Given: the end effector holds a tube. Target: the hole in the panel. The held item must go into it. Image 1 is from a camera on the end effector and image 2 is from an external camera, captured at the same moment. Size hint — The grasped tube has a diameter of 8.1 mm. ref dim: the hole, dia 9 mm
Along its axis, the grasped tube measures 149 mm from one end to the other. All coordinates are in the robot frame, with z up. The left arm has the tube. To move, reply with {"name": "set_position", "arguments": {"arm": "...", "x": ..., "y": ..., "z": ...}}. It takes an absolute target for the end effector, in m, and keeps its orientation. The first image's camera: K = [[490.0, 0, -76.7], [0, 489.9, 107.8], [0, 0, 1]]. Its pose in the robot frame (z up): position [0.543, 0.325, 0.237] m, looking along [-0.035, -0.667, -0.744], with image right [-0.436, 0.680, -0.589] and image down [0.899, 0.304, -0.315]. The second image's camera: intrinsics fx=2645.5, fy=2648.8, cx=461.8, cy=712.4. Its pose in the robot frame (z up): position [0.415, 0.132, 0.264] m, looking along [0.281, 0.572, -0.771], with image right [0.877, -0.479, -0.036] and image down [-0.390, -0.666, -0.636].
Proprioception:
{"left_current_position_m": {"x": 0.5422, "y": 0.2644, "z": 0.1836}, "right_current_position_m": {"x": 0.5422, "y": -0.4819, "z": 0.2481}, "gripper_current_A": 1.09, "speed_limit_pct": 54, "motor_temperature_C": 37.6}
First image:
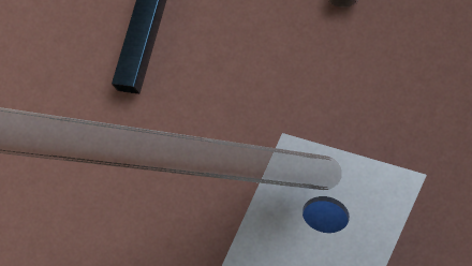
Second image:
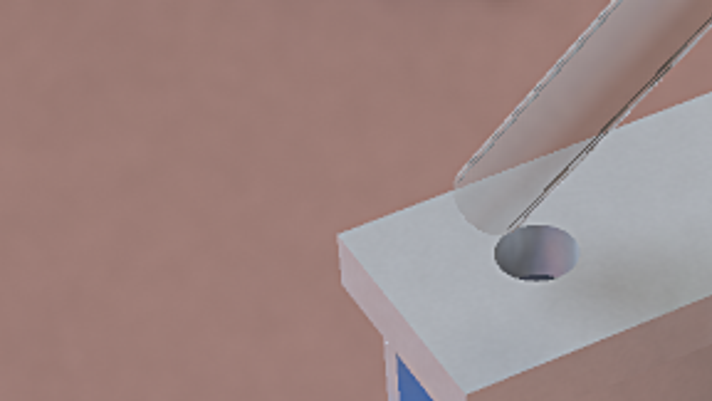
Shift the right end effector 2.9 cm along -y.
{"name": "set_position", "arguments": {"arm": "right", "x": 0.5422, "y": -0.5109, "z": 0.2481}}
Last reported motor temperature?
37.6 C
